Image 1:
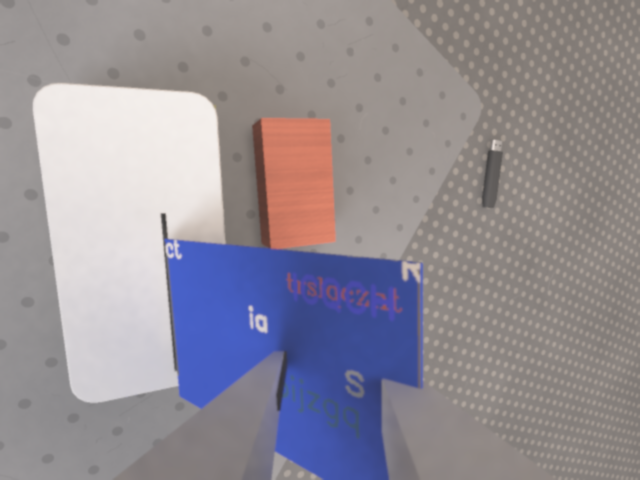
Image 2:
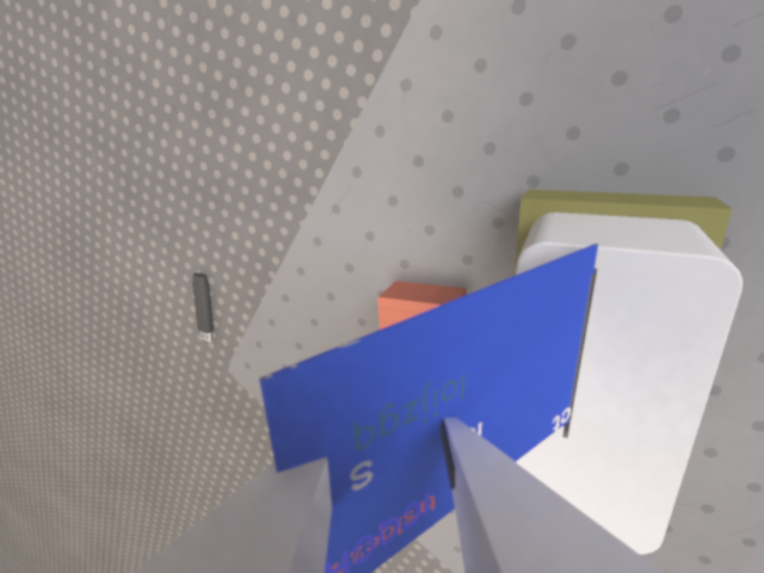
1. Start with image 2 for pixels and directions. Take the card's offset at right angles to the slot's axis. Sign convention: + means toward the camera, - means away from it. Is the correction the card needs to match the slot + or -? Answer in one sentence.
The correction is -.
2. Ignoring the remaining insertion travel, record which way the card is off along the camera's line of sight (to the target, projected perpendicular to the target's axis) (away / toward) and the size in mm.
Toward, 7.8 mm
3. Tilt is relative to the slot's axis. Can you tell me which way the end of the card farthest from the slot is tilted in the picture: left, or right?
Left
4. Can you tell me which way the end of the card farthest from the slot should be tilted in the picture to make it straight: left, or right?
Right
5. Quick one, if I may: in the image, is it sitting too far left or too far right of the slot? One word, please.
right
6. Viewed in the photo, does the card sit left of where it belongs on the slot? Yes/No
No
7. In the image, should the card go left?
Yes
